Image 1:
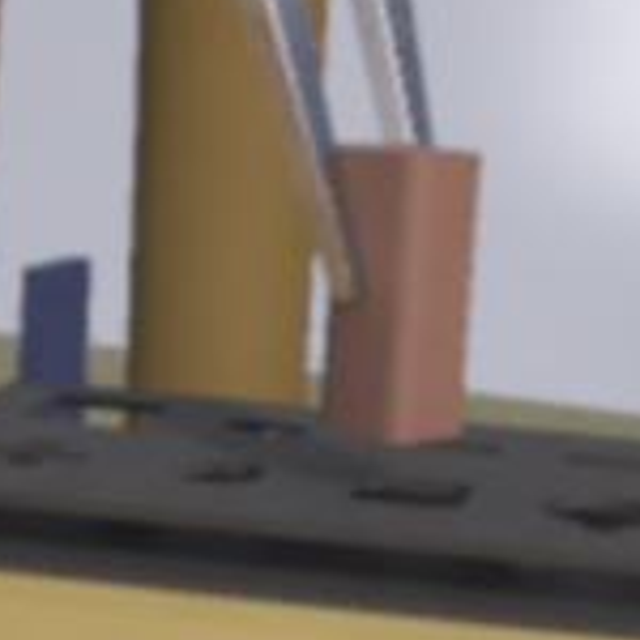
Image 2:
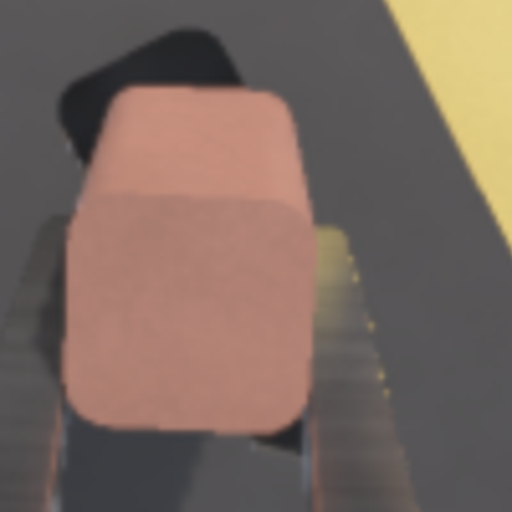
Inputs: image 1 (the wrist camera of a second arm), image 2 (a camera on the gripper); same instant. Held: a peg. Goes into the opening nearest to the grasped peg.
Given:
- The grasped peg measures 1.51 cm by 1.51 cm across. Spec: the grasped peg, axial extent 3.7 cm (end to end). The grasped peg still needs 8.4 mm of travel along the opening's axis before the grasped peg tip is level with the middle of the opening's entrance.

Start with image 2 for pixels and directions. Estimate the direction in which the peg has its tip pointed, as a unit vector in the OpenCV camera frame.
[-0.03, -0.08, 1.00]
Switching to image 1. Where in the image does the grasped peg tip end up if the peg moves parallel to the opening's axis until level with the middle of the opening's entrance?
(385, 491)
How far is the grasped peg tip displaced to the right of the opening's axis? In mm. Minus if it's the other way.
-3.1
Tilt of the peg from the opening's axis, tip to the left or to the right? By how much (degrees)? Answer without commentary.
0°
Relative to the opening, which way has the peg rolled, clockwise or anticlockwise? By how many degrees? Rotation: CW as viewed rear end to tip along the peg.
30° clockwise
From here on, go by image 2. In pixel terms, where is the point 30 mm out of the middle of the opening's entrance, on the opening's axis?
(156, 218)
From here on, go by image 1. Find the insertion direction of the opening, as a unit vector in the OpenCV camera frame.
[-0.10, 0.97, 0.23]
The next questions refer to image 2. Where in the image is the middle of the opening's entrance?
(167, 137)
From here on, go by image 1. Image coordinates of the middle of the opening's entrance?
(409, 490)
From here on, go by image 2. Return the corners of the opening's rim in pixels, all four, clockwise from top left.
(41, 97), (207, 12), (292, 175), (128, 258)
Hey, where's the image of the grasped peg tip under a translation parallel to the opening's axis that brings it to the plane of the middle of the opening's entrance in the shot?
(198, 159)
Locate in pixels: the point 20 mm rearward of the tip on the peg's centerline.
(193, 244)
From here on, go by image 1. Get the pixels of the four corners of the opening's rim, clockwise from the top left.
(360, 472), (475, 483), (461, 510), (339, 498)
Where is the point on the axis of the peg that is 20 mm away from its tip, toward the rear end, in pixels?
(400, 277)
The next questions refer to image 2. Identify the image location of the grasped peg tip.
(197, 180)
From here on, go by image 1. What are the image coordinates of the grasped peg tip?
(390, 428)
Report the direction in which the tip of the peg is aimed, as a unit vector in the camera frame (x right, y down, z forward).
[-0.09, 0.97, 0.22]
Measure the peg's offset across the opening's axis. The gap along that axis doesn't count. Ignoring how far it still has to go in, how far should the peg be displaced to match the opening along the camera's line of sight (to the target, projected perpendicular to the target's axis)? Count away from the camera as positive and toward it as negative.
+1.1 mm
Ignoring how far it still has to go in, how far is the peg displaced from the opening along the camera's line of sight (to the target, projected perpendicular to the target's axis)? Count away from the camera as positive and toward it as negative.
-1.1 mm
